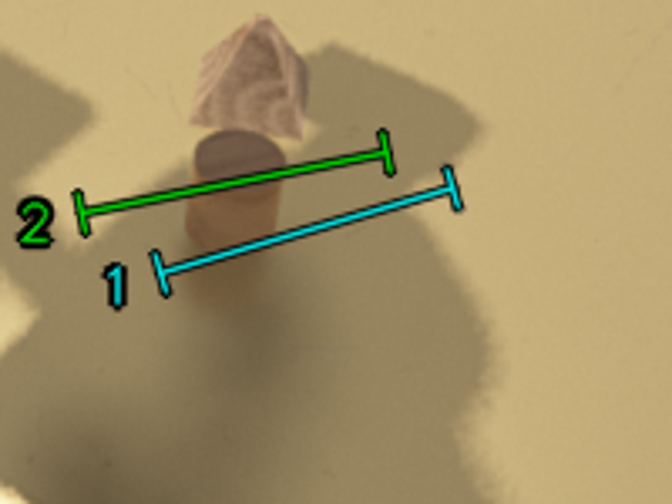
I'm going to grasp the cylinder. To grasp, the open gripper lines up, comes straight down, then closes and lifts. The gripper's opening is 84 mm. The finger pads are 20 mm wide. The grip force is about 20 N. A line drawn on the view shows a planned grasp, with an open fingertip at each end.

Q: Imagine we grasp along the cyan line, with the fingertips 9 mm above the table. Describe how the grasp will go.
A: A finger catches its edge, and pushes it aside.
